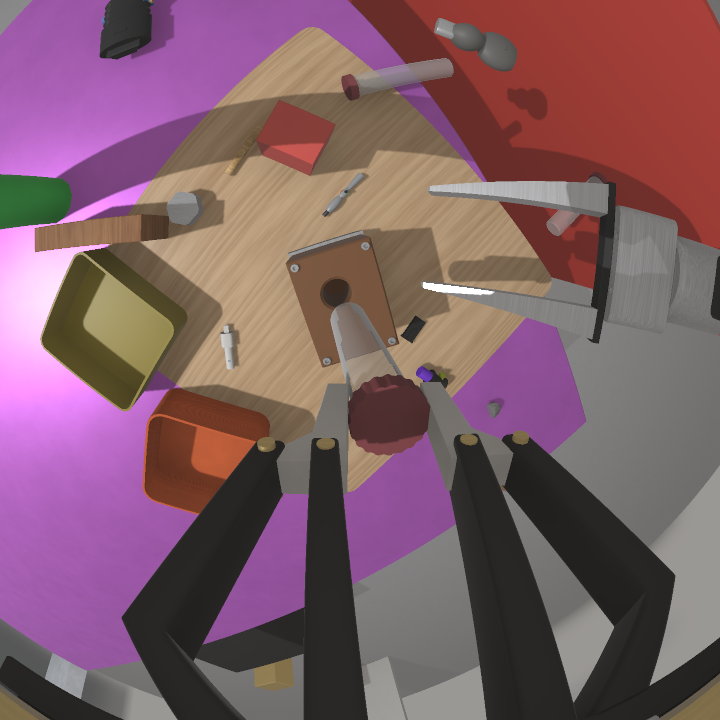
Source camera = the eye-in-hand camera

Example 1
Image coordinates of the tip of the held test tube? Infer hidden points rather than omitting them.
(348, 319)
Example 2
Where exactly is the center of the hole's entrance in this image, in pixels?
(337, 293)
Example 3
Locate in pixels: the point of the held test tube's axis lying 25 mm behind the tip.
(353, 332)
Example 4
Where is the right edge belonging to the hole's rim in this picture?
(352, 293)
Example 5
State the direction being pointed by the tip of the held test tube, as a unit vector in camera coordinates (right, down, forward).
[-0.14, -0.41, 0.90]
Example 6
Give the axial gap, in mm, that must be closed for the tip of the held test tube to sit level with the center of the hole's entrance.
Can't tell exactly when looking along the axis: about 52 to 79 mm. A side view would settle it.
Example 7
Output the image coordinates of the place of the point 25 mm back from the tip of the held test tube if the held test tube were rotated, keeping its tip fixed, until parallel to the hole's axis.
(352, 331)
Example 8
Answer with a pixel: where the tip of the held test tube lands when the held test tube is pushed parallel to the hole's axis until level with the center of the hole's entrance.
(342, 299)
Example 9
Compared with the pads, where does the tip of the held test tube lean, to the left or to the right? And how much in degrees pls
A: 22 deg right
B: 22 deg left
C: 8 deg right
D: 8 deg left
D
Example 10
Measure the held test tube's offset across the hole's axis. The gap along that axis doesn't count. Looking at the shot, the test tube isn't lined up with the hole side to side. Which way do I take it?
Left
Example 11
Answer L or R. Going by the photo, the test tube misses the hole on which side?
R
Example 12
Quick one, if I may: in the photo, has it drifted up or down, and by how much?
Down, 4.3 mm
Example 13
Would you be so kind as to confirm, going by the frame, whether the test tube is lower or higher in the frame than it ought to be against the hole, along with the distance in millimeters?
Lower, 4.3 mm
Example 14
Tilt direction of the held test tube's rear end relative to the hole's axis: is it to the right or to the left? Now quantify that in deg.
Right, 2 deg
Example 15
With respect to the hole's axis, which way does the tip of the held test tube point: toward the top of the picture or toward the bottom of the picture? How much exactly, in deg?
Up, 1 deg
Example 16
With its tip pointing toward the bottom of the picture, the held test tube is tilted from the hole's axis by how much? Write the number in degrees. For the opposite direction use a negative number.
-1
